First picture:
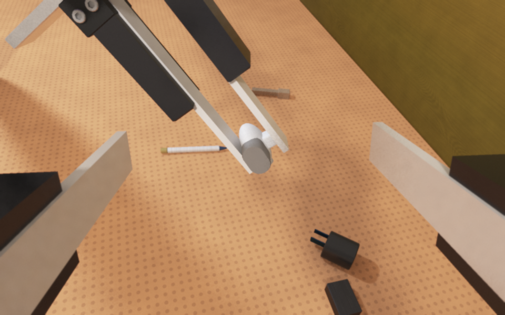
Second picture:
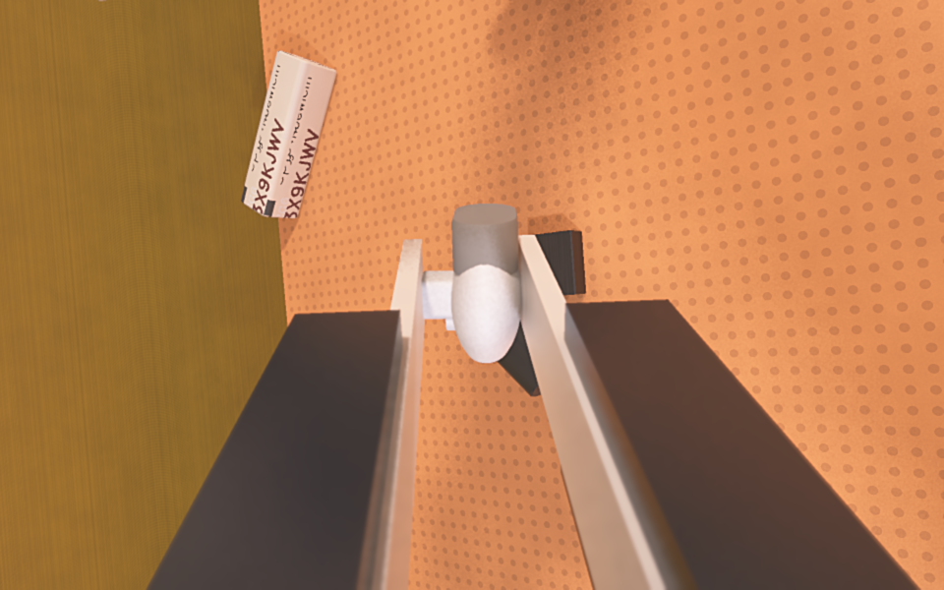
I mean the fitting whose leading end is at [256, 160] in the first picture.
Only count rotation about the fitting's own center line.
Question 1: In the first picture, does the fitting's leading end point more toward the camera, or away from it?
Toward
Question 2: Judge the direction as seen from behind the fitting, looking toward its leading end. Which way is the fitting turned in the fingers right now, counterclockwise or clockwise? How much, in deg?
5° counterclockwise
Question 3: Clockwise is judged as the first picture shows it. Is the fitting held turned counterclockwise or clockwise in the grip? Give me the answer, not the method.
Clockwise
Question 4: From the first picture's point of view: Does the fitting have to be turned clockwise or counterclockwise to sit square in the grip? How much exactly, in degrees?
5° counterclockwise
